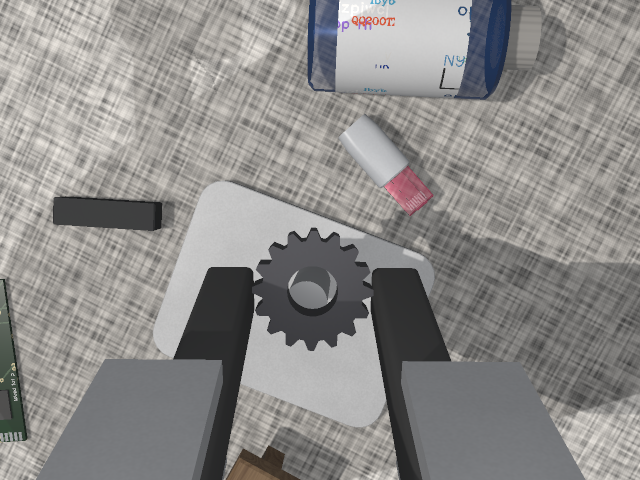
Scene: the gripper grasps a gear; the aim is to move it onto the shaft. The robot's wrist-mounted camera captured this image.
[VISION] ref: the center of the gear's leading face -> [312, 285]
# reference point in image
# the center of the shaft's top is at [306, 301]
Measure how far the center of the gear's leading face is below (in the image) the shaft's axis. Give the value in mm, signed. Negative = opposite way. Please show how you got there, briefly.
Leading end at [312, 285], shaft at [306, 301]
Gap along the axis ≈ 19.0 mm
Pushed straight on, it lands at [315, 275]
Its miss has a component of 26.8 px toward the top of the picture
Scale that way ≈ 3.03 px/mm
Offset = 26.8 / 3.03 = 8.8 mm
Final answer: -8.8

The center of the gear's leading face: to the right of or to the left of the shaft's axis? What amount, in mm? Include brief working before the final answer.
Leading end at [312, 285], shaft at [306, 301]
Gap along the axis ≈ 19.0 mm
Pushed straight on, it lands at [315, 275]
Its miss has a component of 9.3 px to the right
Scale that way ≈ 3.07 px/mm
Offset = 9.3 / 3.07 = 3.0 mm
Final answer: 3.0 mm right

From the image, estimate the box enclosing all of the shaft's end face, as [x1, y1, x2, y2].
[285, 281, 327, 322]

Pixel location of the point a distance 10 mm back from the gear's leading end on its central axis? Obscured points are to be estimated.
[312, 291]

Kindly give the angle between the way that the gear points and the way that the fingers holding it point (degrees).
14

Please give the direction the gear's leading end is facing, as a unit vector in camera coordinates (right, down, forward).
[0.01, -0.12, 0.99]

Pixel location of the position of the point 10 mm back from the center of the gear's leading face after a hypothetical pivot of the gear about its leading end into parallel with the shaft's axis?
[310, 291]
